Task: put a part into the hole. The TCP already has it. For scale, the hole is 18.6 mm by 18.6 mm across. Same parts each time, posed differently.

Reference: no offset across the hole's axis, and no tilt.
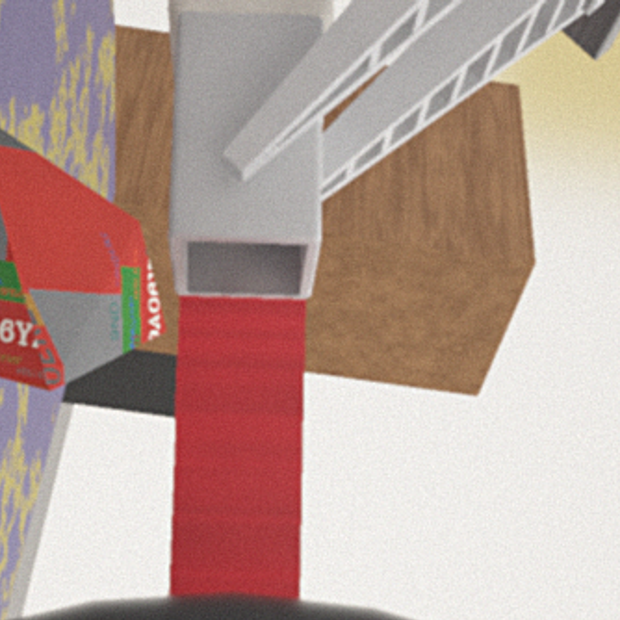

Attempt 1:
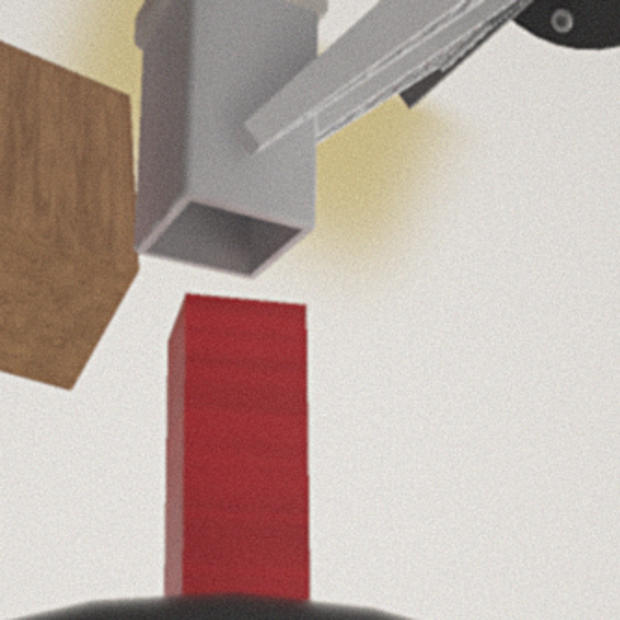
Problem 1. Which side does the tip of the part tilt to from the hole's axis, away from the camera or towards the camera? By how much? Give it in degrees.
away, 2°
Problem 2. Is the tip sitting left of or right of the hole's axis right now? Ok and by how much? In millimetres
right, 2.2 mm
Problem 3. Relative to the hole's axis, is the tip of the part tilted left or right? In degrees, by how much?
left, 1°
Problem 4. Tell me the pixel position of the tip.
(234, 323)
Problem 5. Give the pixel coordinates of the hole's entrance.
(222, 241)
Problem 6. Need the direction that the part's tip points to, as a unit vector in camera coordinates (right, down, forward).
[0.00, -0.98, 0.19]

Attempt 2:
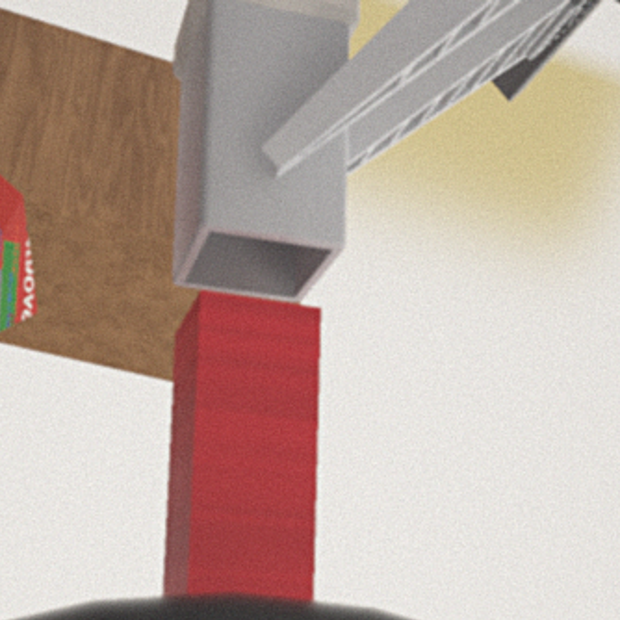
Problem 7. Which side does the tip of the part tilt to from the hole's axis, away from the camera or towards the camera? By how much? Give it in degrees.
0°
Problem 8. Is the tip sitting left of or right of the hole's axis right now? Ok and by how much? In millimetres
left, 1.3 mm
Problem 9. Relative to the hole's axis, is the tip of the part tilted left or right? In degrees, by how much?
0°
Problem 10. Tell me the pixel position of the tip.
(245, 321)
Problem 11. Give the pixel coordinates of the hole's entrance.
(255, 267)
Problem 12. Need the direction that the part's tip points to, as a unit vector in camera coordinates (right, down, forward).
[0.04, -0.99, 0.15]

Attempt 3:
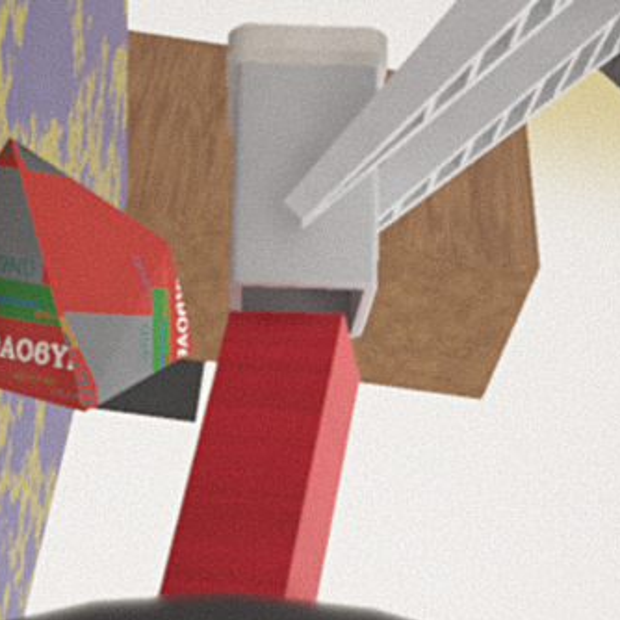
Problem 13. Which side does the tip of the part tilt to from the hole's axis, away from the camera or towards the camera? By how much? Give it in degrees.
away, 13°
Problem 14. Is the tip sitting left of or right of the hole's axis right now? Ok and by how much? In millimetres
left, 0.3 mm
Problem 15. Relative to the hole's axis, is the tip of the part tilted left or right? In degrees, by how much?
right, 10°
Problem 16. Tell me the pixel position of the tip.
(297, 345)
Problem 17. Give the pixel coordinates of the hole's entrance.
(299, 311)
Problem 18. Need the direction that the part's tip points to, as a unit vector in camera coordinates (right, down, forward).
[0.21, -0.91, 0.35]

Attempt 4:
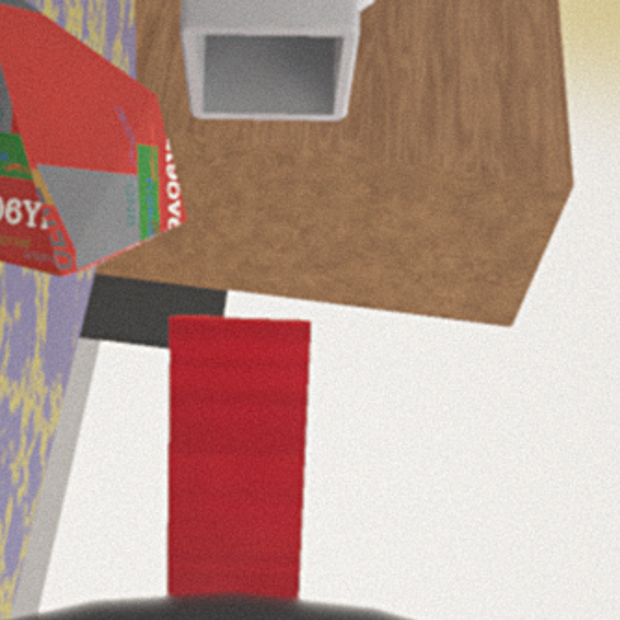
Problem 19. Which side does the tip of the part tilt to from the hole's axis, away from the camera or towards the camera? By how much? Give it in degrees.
towards, 20°
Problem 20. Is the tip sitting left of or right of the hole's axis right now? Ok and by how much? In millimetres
left, 2.7 mm
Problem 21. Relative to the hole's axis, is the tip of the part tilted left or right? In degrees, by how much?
0°
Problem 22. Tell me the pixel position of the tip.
(242, 318)
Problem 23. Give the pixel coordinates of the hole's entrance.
(268, 77)
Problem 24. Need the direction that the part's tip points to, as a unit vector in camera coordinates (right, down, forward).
[0.03, -0.97, -0.24]

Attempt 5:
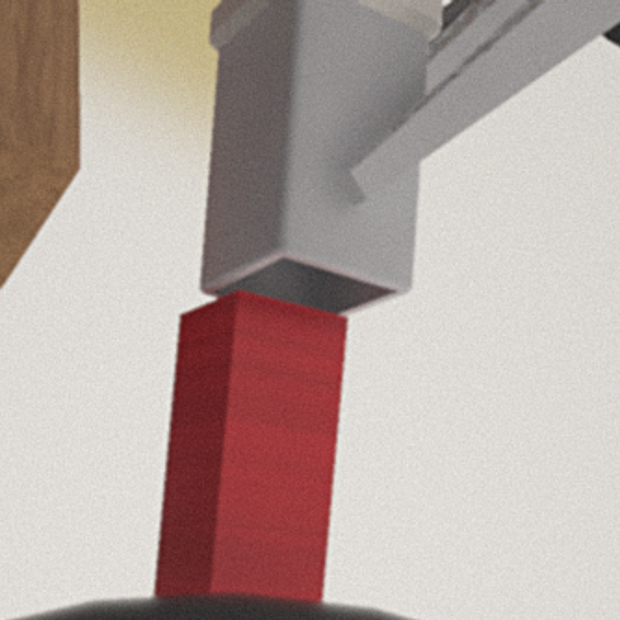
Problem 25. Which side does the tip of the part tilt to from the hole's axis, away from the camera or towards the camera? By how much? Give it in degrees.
towards, 3°
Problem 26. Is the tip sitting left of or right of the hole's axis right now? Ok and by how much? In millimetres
left, 5.6 mm
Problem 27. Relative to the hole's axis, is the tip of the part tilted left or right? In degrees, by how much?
right, 1°
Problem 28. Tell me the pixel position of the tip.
(262, 315)
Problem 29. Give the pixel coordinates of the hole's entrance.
(303, 292)
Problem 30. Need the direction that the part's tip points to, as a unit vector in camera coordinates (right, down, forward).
[0.09, -1.00, 0.02]

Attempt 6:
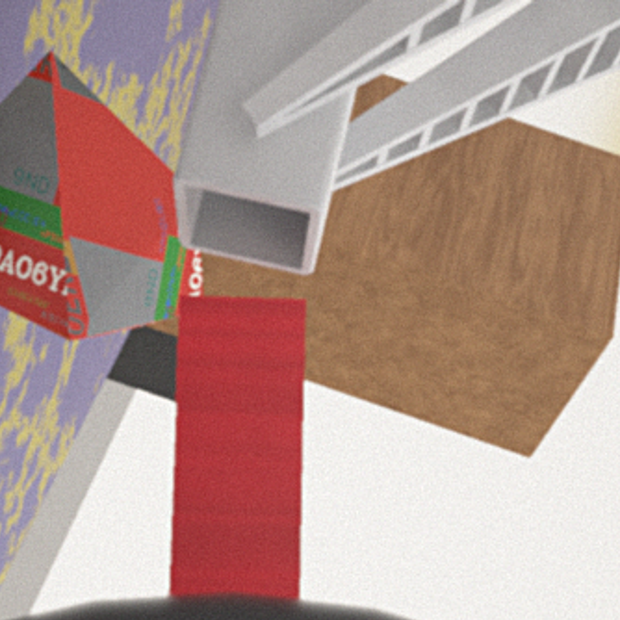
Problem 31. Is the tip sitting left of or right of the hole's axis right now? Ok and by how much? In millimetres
right, 2.7 mm
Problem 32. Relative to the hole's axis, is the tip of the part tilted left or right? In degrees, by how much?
left, 12°
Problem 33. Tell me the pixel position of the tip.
(242, 320)
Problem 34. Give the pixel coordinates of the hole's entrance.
(246, 230)
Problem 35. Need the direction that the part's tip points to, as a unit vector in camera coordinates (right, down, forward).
[0.03, -0.99, 0.15]

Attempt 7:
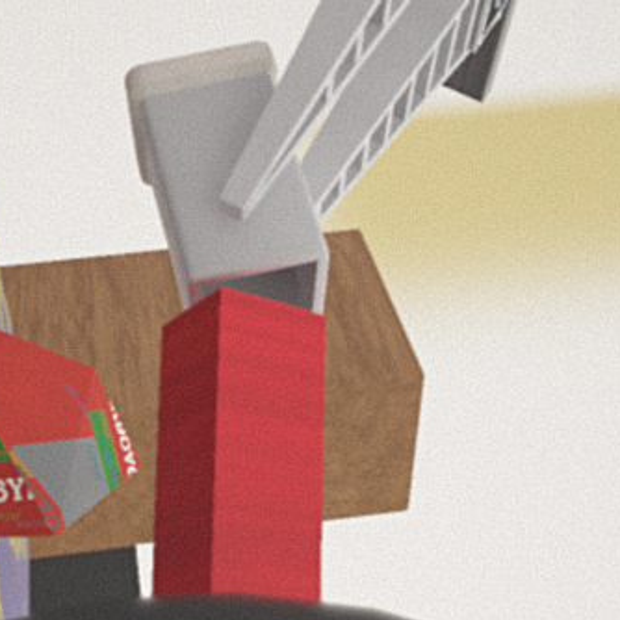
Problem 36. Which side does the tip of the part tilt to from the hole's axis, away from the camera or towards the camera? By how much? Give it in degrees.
towards, 8°
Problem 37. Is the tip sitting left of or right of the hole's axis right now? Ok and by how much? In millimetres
left, 3.2 mm
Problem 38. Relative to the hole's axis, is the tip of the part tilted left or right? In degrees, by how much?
right, 17°
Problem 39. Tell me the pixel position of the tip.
(242, 320)
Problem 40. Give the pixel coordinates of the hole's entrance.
(259, 306)
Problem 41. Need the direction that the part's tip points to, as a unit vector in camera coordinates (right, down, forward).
[0.03, -0.99, 0.15]
